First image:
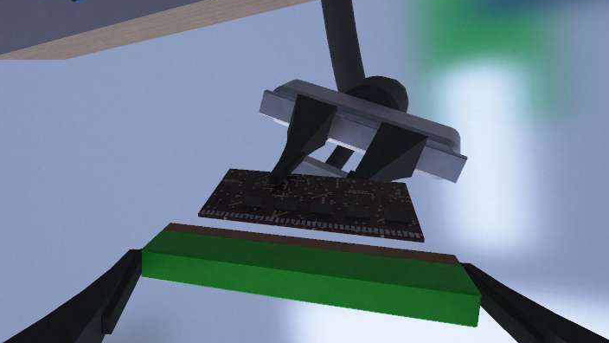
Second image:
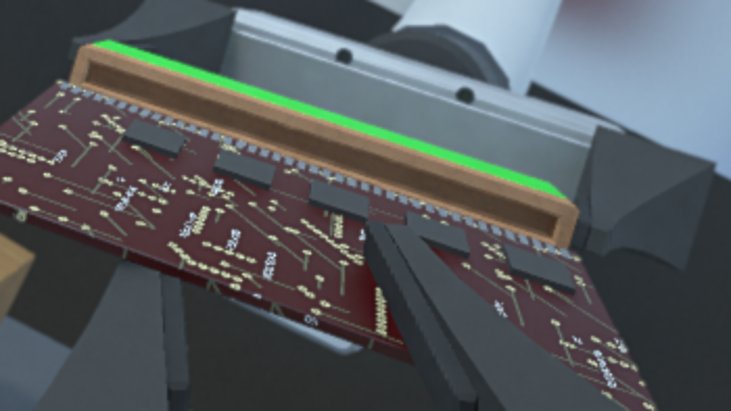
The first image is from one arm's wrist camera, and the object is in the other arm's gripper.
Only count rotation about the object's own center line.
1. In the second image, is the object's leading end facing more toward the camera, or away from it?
Away
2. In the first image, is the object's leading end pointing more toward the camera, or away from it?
Toward
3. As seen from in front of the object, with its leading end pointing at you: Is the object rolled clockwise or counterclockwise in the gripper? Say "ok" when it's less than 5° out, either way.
Counterclockwise
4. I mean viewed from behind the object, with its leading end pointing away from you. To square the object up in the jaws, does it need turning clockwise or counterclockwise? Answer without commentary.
Counterclockwise
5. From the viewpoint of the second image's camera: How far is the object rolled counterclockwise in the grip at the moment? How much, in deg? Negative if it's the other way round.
-14
